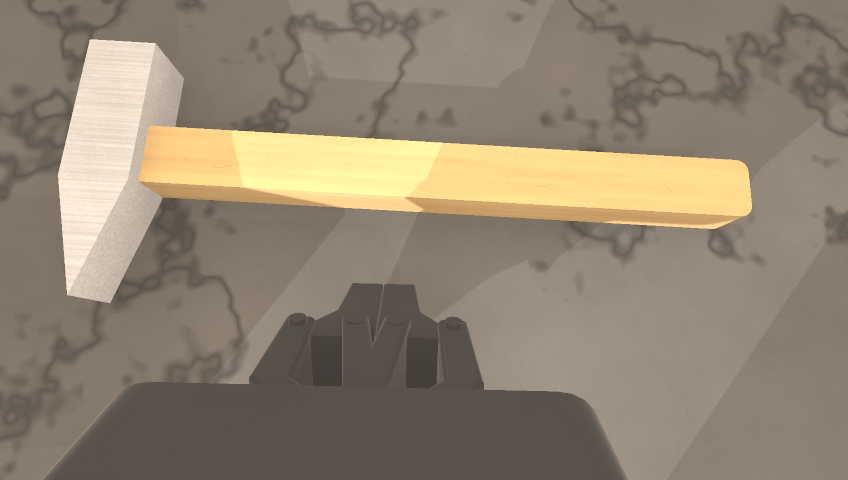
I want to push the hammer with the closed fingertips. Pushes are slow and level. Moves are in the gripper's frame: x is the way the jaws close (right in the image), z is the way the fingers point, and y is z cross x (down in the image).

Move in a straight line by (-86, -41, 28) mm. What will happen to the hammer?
It slides along with almost no turn.
